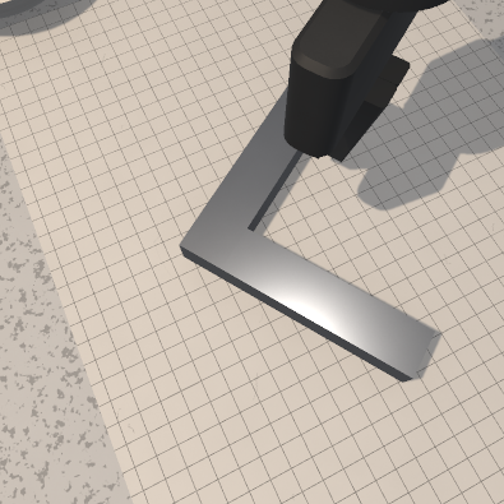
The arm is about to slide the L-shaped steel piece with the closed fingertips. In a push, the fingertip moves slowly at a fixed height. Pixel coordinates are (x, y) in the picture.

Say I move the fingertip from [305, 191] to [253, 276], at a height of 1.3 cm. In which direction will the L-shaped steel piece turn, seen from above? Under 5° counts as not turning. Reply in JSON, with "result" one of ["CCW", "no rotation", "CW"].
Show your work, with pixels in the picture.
In the picture, it goes mostly down.
The center of mass is at [290, 217].
The push's line passes through the center of mass.
Pushing down, through the center of mass, slides it with almost no turn.
Answer: {"result": "no rotation"}
